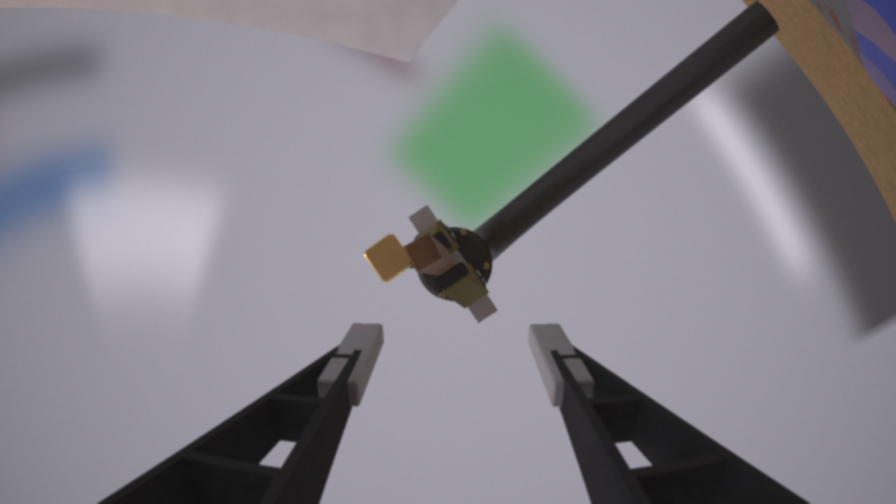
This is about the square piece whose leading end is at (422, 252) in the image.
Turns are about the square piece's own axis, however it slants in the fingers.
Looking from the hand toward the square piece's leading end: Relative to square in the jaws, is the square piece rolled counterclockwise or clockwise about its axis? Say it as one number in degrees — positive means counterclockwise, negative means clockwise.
5
